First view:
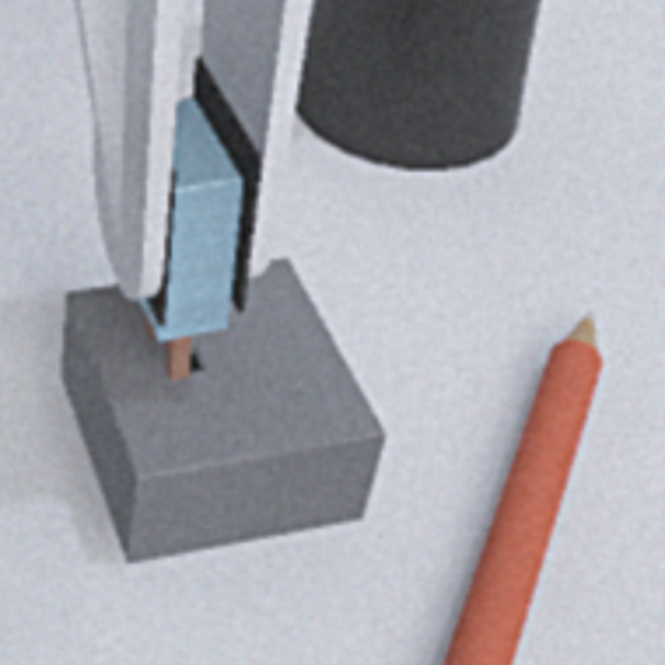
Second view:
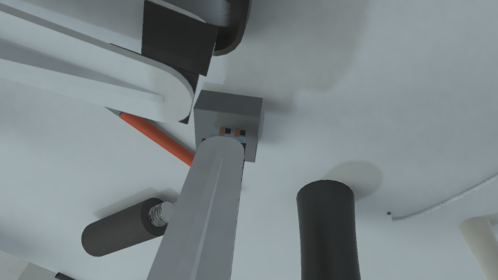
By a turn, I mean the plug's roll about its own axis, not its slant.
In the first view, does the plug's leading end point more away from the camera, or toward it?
away

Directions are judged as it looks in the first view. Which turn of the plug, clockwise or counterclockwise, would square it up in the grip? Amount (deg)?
clockwise, 1 degree
